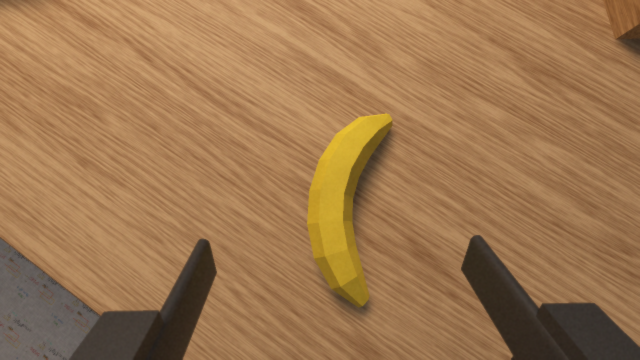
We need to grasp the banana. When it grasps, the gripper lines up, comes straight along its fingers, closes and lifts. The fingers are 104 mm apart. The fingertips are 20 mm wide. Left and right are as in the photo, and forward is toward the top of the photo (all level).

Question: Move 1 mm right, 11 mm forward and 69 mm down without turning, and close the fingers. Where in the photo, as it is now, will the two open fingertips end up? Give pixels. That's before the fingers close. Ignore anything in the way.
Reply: (253, 232) and (410, 230)

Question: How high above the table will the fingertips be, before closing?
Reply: 12 mm

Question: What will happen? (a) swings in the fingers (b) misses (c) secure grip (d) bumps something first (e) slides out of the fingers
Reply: c
